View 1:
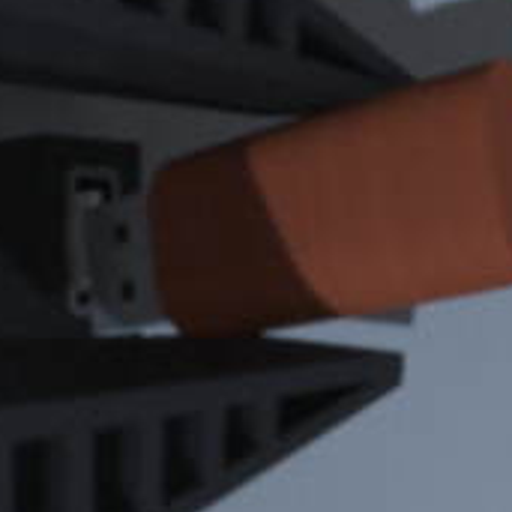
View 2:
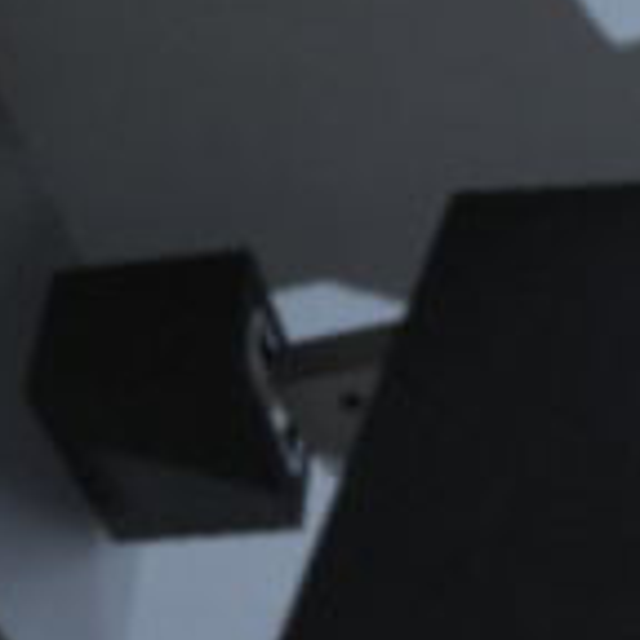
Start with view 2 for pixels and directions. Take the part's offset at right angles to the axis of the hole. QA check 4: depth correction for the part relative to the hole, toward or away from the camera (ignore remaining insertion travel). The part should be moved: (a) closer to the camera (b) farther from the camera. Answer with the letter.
a

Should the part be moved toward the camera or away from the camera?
toward the camera

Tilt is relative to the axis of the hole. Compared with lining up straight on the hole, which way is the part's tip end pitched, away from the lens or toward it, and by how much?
Away from the lens, 6.9°

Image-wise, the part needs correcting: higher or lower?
Higher

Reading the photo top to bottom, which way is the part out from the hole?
Toward the bottom

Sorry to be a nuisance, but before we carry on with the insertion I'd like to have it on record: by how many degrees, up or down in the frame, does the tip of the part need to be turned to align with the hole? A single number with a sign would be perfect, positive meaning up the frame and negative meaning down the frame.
+5.7°

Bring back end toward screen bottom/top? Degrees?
Toward screen bottom, 5.7°
